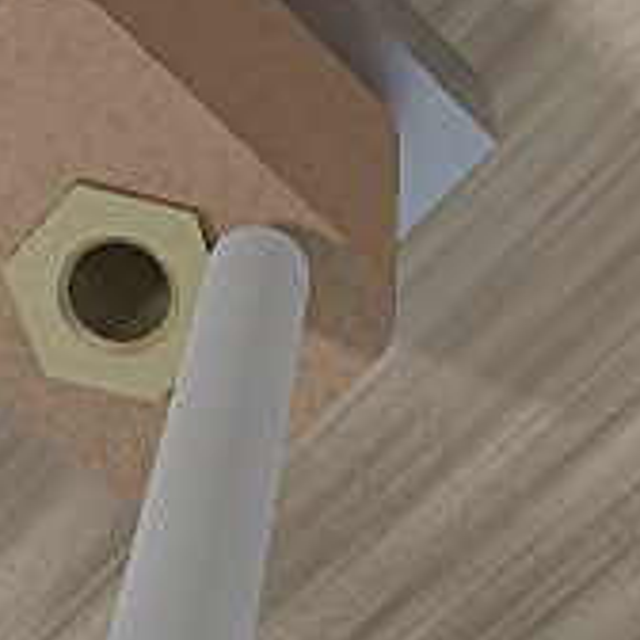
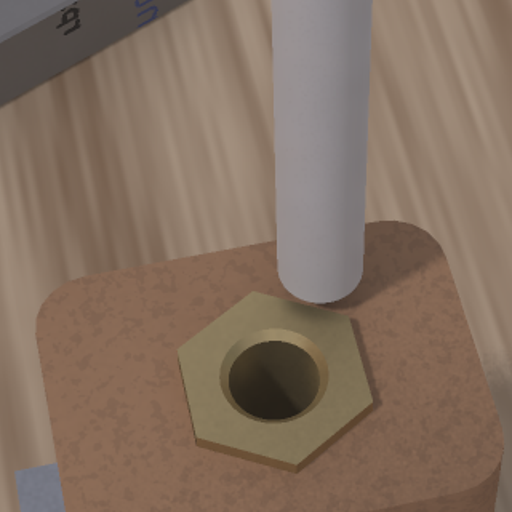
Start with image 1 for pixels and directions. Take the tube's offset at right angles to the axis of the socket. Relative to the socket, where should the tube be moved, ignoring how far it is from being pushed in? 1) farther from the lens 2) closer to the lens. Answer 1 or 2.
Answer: 1
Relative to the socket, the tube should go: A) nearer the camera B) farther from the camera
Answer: B
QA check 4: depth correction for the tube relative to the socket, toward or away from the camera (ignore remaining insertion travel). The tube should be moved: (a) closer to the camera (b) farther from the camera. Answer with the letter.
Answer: b
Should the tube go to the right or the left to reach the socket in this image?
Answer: The left
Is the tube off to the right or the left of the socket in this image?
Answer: The right
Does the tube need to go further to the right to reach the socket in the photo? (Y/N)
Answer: N
